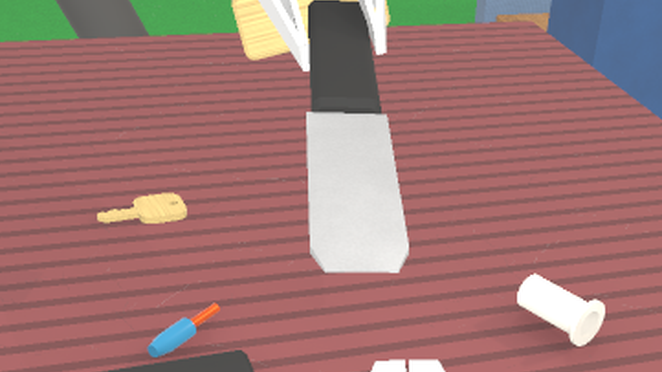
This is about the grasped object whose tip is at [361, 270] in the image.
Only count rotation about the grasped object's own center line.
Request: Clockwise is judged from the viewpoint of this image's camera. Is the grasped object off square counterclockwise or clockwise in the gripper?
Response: clockwise

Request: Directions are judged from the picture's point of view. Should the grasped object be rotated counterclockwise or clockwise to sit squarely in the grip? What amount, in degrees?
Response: counterclockwise, 13 deg

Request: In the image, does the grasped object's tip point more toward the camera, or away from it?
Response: toward
